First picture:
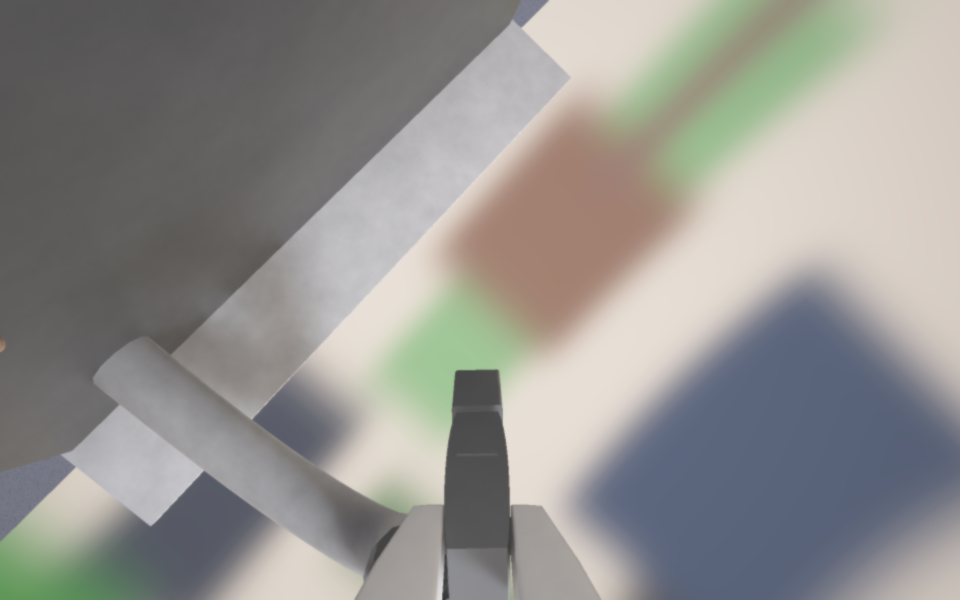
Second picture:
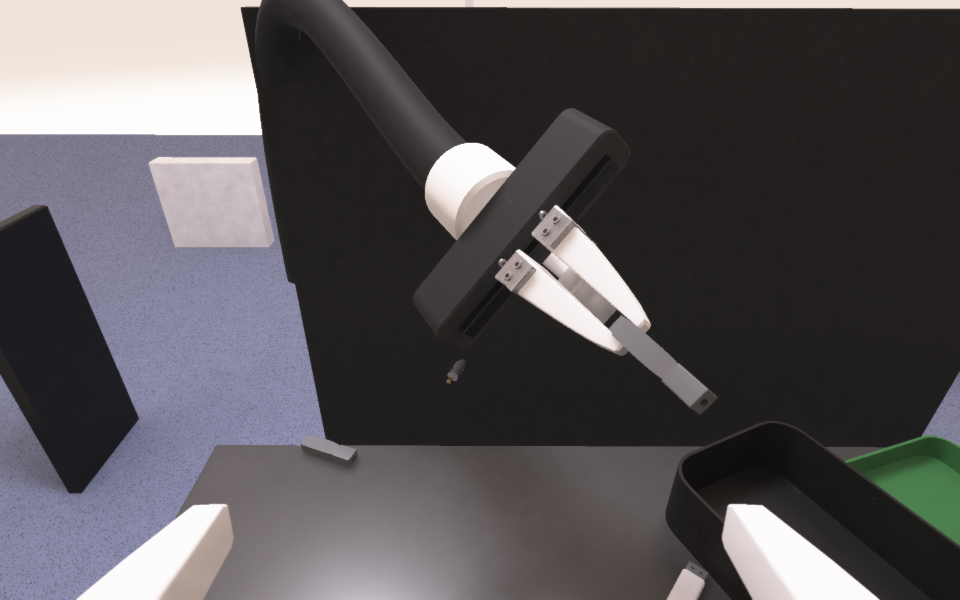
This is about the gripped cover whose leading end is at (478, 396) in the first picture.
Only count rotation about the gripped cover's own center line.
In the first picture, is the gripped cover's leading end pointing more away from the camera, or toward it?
Away
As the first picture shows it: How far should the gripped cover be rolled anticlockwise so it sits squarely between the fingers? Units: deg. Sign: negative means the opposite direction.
-1.6
